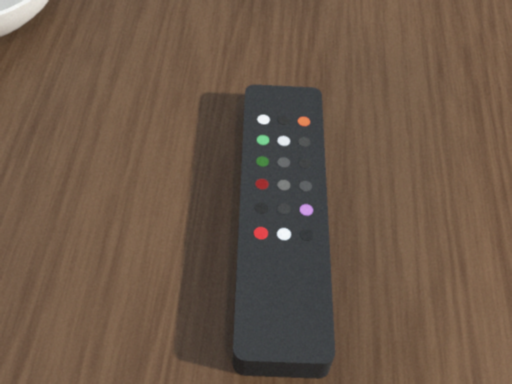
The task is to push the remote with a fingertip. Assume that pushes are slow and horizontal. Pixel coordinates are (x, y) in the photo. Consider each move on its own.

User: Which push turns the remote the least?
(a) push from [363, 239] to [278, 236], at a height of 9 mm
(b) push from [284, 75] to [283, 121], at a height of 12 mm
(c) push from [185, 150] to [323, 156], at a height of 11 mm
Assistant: (b)
